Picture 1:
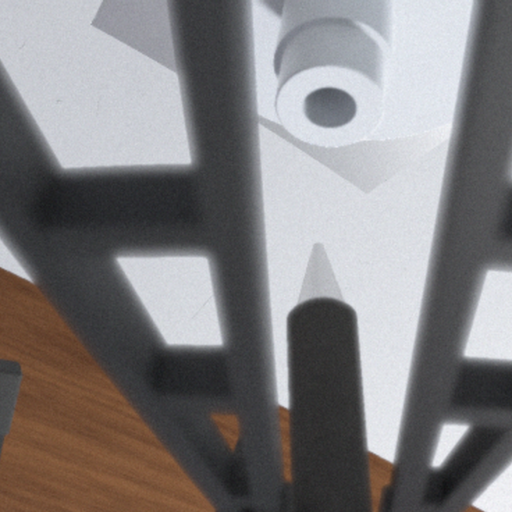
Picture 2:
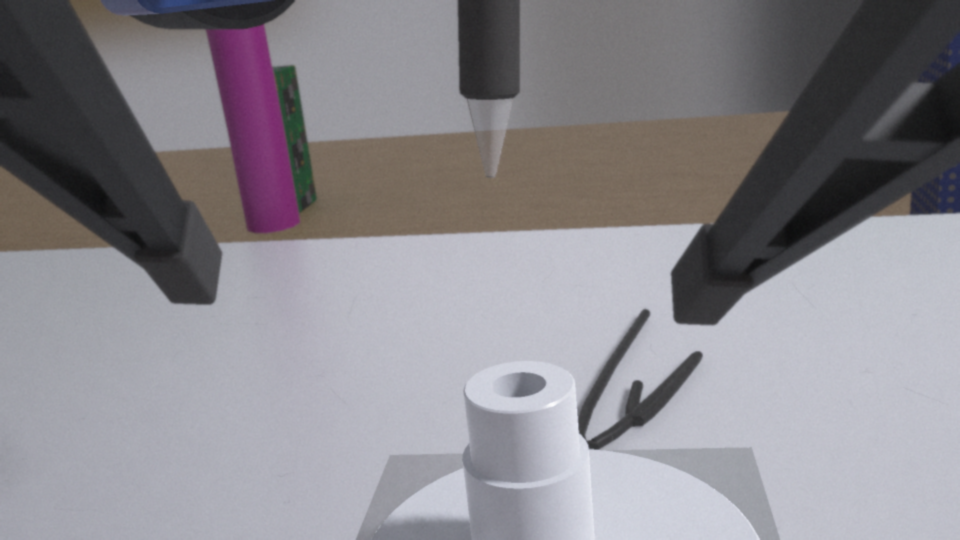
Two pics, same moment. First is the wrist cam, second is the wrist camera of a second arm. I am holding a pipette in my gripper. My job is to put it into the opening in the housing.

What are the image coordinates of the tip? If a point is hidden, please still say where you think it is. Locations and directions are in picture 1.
(318, 246)

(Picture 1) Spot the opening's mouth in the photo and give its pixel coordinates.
(329, 108)

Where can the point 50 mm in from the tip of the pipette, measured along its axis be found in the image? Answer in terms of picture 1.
(331, 496)

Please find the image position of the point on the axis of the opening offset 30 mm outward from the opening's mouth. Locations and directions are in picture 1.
(321, 199)

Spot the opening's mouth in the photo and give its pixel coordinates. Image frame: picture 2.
(518, 384)

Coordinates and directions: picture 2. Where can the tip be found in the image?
(490, 176)

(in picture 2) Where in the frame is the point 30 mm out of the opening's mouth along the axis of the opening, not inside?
(506, 254)

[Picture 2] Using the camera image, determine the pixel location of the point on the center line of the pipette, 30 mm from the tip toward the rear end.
(488, 24)

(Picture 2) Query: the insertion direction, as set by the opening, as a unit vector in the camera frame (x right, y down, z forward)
[0.10, 0.94, 0.33]

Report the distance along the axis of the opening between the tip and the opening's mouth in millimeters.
45.9 mm

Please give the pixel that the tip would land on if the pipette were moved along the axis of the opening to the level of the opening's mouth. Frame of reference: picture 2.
(510, 378)

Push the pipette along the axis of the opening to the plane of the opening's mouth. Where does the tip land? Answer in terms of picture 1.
(331, 95)

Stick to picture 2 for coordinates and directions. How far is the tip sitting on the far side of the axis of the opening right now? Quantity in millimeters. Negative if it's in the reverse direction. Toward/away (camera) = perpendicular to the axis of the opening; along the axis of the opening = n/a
+3.1

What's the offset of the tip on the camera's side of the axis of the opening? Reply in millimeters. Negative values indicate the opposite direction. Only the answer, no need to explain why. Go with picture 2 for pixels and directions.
-3.1

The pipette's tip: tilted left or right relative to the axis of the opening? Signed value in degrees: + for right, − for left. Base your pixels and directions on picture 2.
-5

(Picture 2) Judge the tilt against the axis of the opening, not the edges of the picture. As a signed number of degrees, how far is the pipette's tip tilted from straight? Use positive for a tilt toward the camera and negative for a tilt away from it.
+3°

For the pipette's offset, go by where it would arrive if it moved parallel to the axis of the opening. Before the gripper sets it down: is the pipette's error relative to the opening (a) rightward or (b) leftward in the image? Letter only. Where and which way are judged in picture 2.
b

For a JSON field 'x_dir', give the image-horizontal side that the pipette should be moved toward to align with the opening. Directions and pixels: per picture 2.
right

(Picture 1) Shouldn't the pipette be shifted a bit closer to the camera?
No

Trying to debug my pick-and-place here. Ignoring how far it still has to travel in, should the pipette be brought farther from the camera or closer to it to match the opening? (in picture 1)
Farther
